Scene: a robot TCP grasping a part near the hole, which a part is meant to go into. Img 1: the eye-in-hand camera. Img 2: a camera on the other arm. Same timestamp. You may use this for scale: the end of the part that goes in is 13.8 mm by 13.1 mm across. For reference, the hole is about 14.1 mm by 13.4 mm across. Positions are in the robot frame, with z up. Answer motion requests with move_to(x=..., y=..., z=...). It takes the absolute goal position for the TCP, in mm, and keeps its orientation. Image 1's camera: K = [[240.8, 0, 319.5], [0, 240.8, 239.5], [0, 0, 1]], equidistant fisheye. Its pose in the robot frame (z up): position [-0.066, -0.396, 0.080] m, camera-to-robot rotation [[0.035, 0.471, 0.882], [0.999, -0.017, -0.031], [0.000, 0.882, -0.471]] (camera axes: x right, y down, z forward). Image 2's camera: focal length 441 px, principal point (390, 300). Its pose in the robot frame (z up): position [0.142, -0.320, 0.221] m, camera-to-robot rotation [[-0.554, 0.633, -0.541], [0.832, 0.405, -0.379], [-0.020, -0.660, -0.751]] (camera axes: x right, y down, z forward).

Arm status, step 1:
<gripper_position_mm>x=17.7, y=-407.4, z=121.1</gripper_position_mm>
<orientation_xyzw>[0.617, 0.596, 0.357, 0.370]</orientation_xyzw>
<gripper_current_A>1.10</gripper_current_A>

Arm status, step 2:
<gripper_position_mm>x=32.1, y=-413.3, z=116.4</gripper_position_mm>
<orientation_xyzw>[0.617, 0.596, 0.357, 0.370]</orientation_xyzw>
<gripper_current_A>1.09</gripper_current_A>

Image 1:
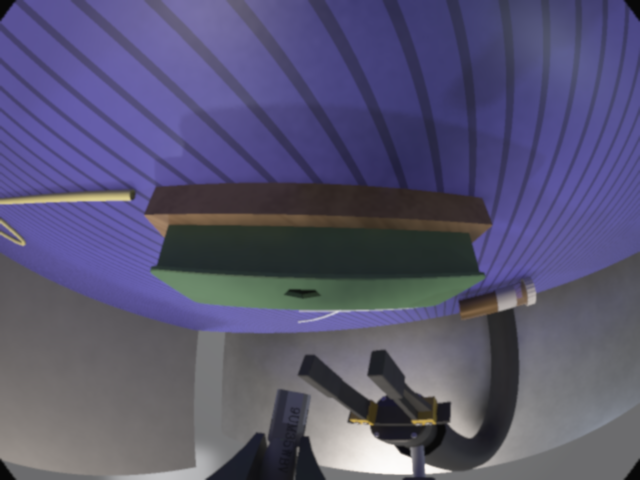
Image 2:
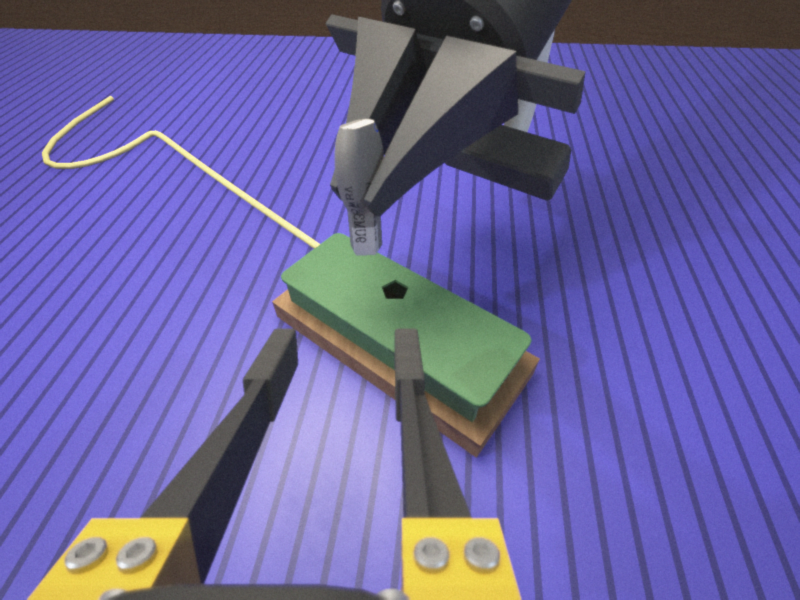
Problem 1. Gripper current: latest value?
1.09 A

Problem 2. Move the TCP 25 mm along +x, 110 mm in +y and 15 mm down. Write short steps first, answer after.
Now at x=32.1, y=-413.3, z=116.4
Move by x=25.0, y=110.0, z=-15.0
x: 32.1 + 25.0 = 57.1
y: -413.3 + 110.0 = -303.3
z: 116.4 - 15.0 = 101.4
Final answer: move_to(x=57.1, y=-303.3, z=101.4)

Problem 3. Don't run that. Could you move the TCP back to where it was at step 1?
move_to(x=17.7, y=-407.4, z=121.1)
